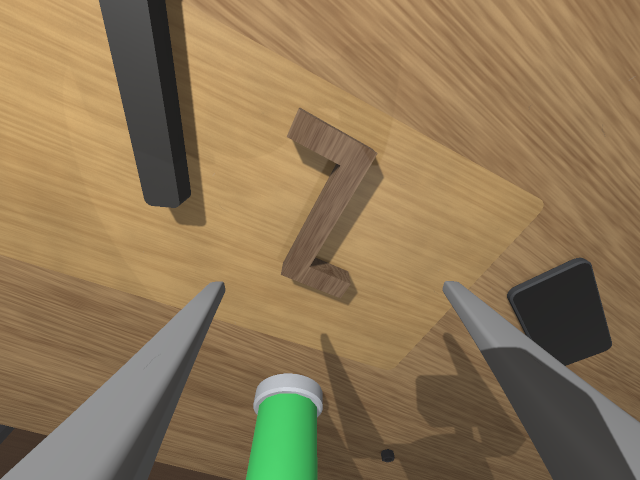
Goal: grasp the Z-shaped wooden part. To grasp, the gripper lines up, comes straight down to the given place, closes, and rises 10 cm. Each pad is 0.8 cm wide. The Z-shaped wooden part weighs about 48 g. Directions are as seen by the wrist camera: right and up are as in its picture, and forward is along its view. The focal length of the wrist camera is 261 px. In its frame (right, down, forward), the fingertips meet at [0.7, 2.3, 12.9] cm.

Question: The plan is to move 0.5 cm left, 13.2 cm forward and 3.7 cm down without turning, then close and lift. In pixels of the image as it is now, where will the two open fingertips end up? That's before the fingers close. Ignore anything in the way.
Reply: [267, 299] and [376, 299]

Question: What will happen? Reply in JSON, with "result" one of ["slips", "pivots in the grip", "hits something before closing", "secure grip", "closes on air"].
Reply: {"result": "closes on air"}

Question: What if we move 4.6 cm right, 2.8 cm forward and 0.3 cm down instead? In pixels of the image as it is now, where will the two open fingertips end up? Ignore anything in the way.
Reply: [319, 282] and [498, 282]

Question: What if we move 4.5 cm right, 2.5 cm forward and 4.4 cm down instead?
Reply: [316, 354] and [498, 352]
